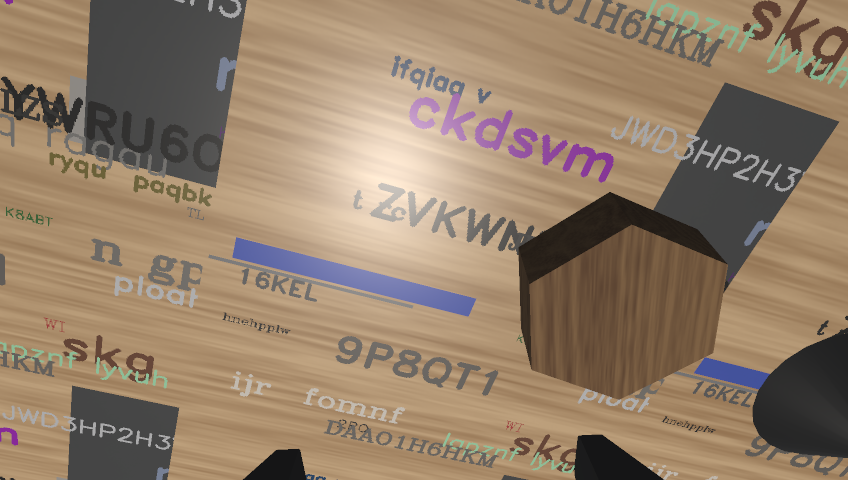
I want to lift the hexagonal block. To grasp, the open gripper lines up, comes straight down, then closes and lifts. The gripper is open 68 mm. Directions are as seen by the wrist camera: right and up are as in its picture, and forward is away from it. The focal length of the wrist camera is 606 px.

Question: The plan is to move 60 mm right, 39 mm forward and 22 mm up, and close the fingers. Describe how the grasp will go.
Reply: It's held firmly, and lifts cleanly.

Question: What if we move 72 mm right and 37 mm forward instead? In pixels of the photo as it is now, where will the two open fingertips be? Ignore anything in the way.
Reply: [559, 421] and [779, 411]

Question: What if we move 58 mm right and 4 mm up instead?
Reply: [533, 450] and [806, 437]
